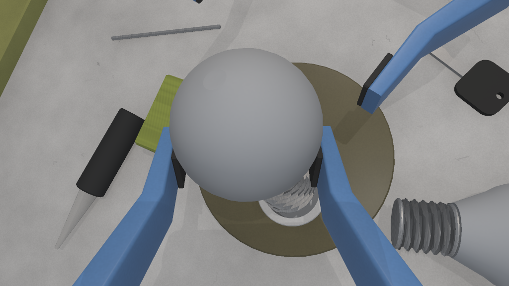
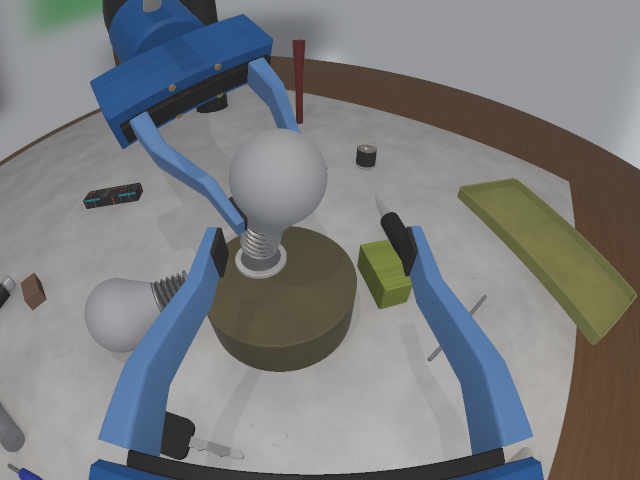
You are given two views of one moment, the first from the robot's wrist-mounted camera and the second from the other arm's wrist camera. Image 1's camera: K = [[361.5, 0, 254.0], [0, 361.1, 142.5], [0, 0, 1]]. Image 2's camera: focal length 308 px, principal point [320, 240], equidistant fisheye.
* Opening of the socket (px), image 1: [291, 190]
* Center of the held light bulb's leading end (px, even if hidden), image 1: [289, 188]
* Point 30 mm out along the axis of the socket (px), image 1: [285, 182]
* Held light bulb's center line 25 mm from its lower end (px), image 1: [273, 165]
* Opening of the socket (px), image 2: [260, 256]
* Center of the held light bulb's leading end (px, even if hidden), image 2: [258, 244]
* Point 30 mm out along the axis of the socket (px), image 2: [255, 221]
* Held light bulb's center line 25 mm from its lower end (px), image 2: [265, 218]
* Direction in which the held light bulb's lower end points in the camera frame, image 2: [-0.32, 0.63, 0.71]
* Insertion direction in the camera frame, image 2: [-0.02, 0.74, 0.67]
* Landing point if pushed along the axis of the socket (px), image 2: [260, 256]
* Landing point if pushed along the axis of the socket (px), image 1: [291, 190]
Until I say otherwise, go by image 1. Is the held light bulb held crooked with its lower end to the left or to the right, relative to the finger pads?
Right
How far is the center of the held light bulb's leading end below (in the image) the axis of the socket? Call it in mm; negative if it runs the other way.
0.1
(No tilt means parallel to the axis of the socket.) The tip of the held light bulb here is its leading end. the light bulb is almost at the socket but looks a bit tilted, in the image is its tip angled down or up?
its tip is angled down.
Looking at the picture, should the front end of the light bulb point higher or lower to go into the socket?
higher
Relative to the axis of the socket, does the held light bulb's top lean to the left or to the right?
Left
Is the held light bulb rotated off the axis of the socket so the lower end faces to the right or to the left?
Right
